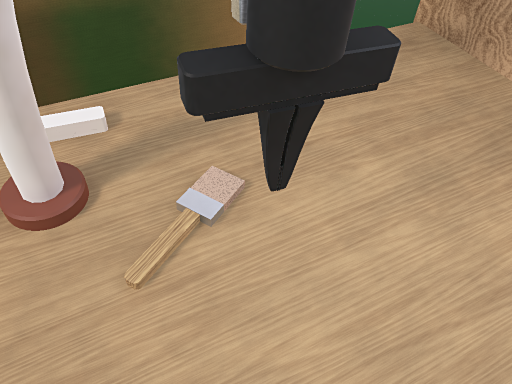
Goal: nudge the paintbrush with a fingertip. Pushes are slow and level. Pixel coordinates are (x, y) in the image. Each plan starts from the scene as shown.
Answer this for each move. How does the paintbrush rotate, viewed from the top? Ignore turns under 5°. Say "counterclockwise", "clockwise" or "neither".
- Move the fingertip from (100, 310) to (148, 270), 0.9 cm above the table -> neither
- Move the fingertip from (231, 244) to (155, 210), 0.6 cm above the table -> clockwise
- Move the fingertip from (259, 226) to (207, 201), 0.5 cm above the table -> counterclockwise
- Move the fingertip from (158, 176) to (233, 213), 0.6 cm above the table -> clockwise
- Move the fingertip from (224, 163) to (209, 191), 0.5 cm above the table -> neither
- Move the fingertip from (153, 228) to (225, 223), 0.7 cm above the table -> counterclockwise
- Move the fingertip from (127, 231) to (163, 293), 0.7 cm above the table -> counterclockwise
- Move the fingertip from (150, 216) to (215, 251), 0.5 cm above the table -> counterclockwise
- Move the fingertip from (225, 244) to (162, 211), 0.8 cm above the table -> clockwise
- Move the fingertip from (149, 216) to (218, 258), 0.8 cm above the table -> counterclockwise
